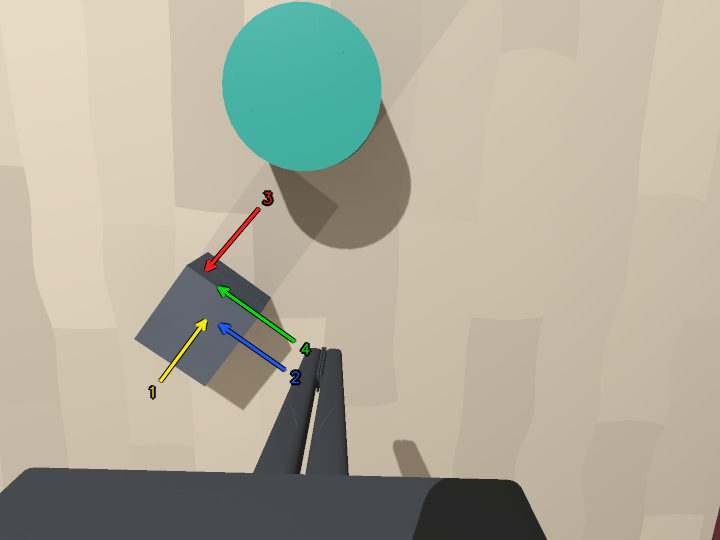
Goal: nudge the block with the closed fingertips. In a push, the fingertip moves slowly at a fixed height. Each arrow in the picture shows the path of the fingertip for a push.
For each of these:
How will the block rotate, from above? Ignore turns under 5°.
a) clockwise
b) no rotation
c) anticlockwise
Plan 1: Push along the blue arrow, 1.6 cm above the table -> b
